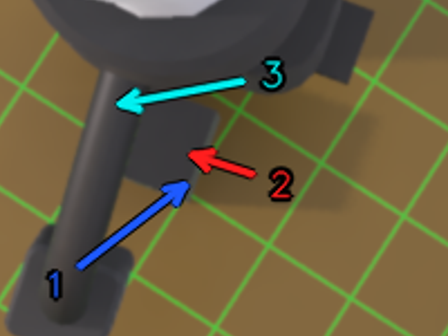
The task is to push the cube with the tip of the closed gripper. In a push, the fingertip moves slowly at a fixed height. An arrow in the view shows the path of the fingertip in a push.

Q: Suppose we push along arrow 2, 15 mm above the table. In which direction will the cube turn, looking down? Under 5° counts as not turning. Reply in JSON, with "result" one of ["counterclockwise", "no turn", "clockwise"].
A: {"result": "no turn"}
